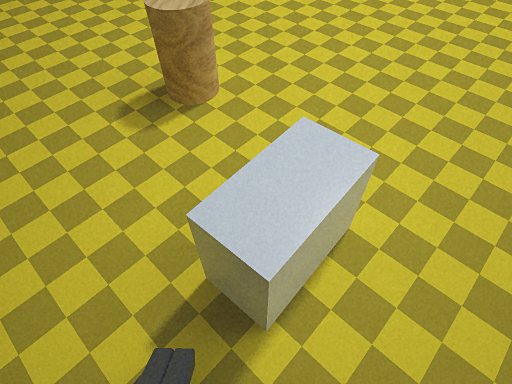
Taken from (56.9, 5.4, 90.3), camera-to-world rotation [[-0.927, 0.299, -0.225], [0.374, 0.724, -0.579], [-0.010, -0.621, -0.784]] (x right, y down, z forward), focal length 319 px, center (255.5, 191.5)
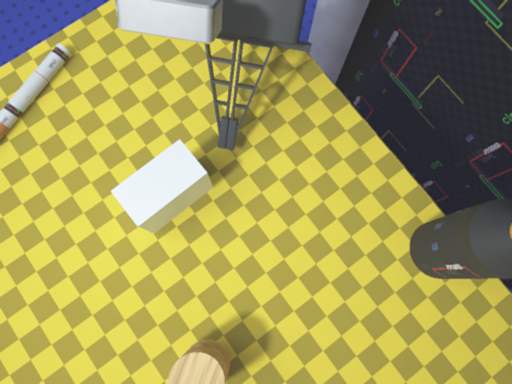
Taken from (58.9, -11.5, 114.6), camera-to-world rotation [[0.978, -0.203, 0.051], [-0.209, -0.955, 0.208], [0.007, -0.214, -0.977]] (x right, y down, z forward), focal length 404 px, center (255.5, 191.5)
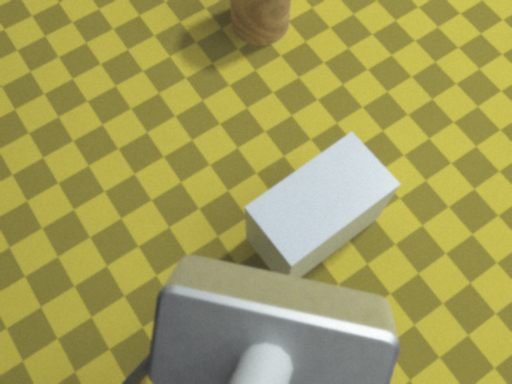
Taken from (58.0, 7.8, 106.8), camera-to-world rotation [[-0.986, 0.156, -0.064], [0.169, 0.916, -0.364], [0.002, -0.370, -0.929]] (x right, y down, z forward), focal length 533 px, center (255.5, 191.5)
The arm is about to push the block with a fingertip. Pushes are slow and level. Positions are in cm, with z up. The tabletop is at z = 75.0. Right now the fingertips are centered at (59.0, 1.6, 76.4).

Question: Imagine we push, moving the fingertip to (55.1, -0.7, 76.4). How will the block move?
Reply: It slides along with almost no turn.

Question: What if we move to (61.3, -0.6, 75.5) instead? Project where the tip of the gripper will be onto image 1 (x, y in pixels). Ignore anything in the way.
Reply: (115, 332)

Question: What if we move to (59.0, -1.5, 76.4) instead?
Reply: (159, 285)

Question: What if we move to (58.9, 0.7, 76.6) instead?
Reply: (171, 332)
